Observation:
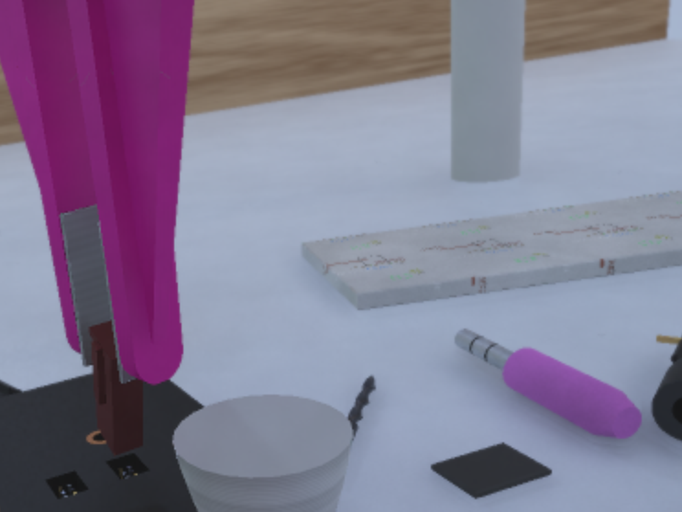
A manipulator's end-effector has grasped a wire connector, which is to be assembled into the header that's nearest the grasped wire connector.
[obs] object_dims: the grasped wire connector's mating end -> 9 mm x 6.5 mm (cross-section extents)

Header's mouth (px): (127, 465)
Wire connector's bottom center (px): (119, 437)
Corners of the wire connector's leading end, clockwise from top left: (97, 428), (125, 418), (142, 447), (114, 457)
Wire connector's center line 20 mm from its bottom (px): (117, 367)
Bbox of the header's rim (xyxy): [105, 452, 150, 479]
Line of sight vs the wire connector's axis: 43°
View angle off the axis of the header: 62°
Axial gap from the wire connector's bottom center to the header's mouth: 7.7 mm
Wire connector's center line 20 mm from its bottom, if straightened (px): (107, 349)
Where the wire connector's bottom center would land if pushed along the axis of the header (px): (124, 469)

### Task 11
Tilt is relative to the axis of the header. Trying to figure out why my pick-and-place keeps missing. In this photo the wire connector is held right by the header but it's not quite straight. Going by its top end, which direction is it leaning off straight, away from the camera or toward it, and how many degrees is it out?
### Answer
Toward the camera, 21°

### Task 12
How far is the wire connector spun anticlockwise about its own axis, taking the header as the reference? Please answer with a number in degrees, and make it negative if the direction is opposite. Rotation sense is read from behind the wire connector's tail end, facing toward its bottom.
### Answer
1

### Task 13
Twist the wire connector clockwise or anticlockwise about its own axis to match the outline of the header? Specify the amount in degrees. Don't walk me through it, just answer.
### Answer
Clockwise, 1°

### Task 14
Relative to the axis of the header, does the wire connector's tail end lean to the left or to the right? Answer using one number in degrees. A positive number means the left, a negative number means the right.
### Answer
-4

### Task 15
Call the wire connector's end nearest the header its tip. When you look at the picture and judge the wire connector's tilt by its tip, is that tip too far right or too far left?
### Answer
The tip is too far left.

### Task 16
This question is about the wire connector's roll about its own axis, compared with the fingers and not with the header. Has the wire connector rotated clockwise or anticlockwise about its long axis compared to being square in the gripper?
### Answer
Clockwise
